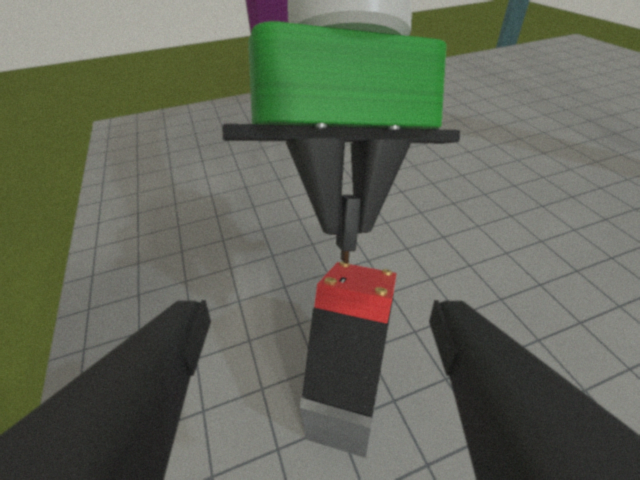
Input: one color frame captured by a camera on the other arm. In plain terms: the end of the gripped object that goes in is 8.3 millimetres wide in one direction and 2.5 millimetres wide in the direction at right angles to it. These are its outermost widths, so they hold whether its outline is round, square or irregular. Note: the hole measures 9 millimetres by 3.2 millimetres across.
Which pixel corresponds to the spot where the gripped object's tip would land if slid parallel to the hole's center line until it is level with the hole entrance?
(341, 281)
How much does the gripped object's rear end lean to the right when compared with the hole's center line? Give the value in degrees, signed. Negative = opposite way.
-3
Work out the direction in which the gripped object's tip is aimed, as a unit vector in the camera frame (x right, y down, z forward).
[-0.06, 0.96, 0.28]
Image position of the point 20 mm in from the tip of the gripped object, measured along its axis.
(347, 222)
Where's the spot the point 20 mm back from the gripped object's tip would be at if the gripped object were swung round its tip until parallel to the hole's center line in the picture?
(349, 222)
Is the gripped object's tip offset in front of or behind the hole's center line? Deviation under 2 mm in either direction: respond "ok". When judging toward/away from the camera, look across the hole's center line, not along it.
in front
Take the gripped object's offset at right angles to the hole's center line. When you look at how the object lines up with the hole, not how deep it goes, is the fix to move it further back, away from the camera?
Yes
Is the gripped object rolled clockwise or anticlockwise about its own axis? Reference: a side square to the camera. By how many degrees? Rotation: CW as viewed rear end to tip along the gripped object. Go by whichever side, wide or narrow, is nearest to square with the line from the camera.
Can't tell exactly from this view: probably between 11 degrees anticlockwise and 40 degrees anticlockwise. A closer look or another angle would help.
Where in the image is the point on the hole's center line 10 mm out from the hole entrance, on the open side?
(345, 261)
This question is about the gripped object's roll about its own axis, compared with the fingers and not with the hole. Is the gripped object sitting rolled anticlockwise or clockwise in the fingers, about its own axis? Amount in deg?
Can't tell exactly from this view: somewhere between 24 degrees clockwise and 5 degrees anticlockwise. A closer look or another angle would help.
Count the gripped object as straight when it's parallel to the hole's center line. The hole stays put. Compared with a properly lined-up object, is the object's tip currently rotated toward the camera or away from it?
The tip is rotated 4° away from the camera.
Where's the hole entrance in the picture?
(342, 279)
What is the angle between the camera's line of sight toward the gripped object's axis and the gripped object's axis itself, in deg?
71 degrees
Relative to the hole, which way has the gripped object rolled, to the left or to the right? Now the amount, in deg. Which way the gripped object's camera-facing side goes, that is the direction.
Can't tell exactly from this view: somewhere between 22 degrees right and 50 degrees right. A closer look or another angle would help.
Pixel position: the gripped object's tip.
(344, 261)
